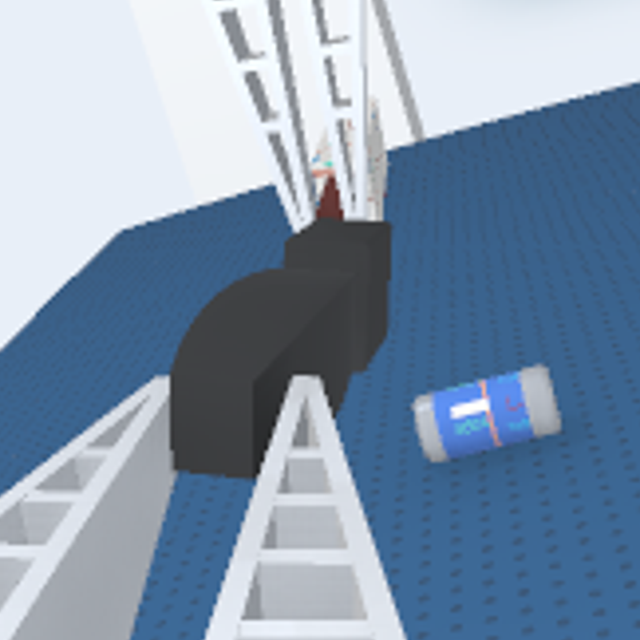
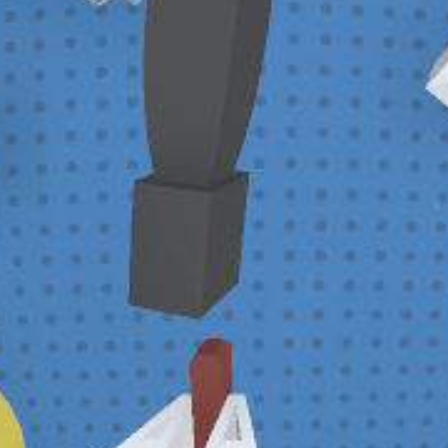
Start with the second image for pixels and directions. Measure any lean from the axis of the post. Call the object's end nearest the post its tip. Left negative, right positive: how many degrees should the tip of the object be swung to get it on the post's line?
6.1°

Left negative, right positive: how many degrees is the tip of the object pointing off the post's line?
-6.1°

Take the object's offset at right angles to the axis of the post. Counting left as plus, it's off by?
3.8 mm

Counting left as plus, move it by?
-3.8 mm

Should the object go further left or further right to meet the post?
right

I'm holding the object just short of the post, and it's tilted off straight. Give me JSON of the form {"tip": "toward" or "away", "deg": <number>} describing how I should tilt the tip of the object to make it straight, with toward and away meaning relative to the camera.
{"tip": "toward", "deg": 8.4}

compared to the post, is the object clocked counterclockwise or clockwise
clockwise
